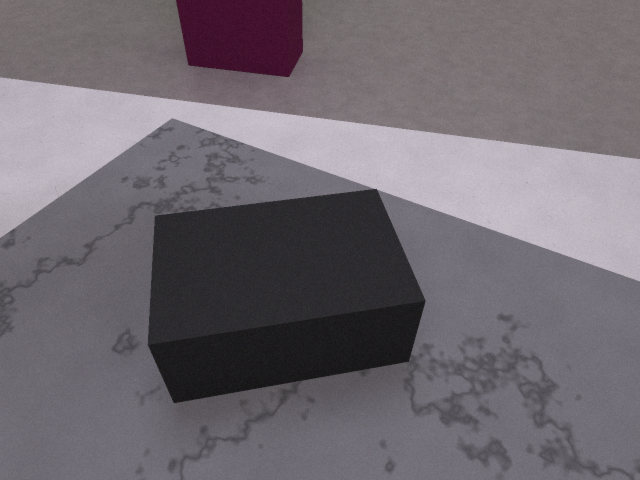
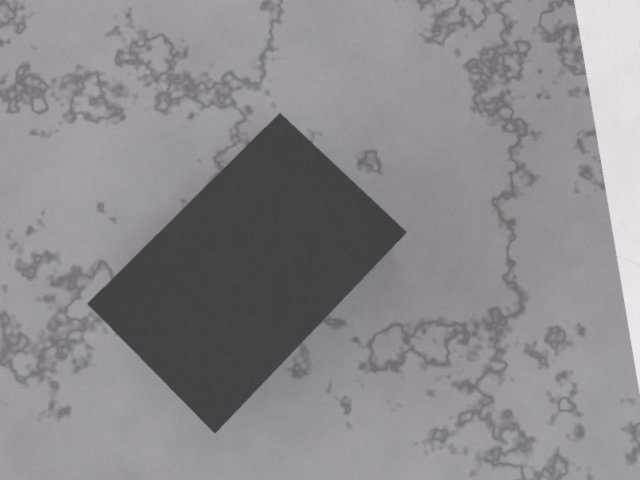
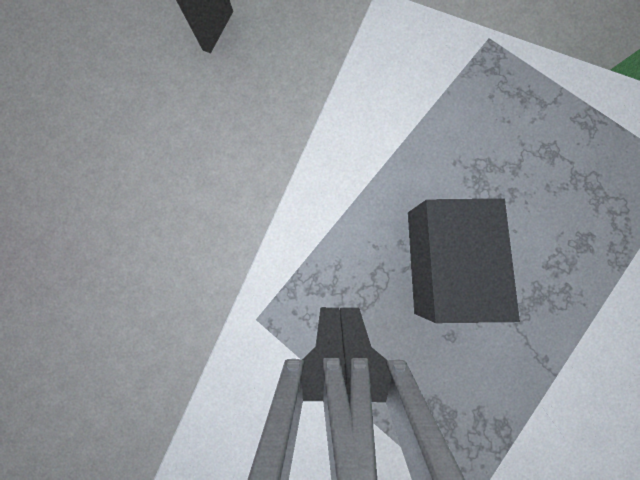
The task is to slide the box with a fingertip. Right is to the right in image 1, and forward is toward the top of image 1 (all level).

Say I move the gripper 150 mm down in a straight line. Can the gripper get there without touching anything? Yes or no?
Yes
